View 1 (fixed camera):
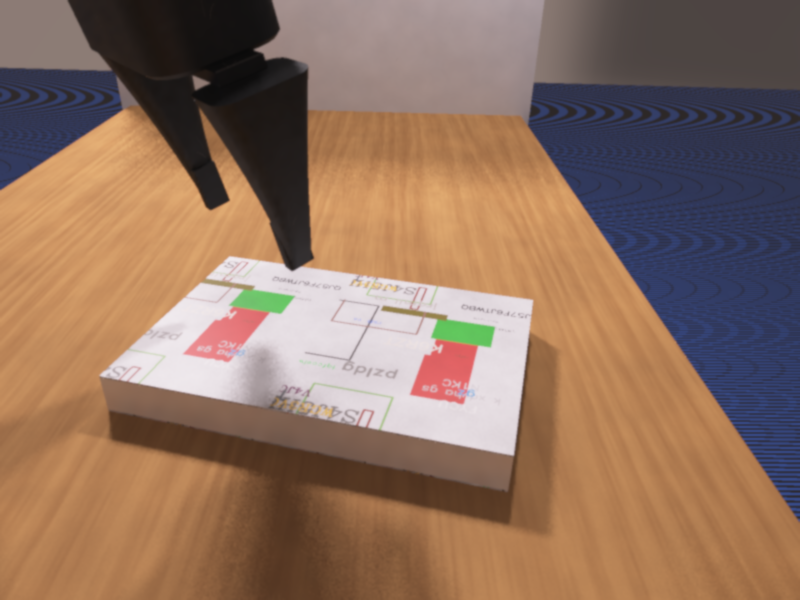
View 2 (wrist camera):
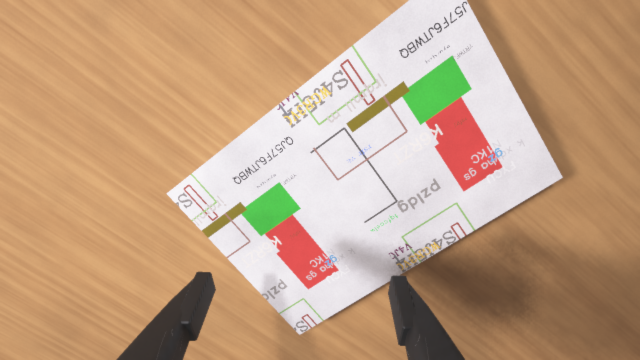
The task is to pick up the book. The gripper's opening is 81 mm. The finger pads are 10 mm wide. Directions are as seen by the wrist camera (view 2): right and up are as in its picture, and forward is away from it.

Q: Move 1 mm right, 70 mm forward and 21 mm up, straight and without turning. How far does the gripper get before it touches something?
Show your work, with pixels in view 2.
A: Path of the gripper's tip: [301, 282] to [309, 217]
Height above the table: 79 mm to 6 mm
After 57 mm, a finger hits the book at [244, 234].
Answer: About 57 mm

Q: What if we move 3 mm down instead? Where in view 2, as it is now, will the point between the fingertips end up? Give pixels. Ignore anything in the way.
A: [301, 288]

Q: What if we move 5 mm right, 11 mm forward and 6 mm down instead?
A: [311, 287]

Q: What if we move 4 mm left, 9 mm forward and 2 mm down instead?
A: [293, 280]

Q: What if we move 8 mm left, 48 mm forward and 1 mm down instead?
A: [293, 258]

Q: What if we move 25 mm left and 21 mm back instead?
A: [233, 300]

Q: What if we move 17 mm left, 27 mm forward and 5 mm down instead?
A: [274, 274]

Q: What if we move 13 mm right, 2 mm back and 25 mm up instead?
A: [329, 229]
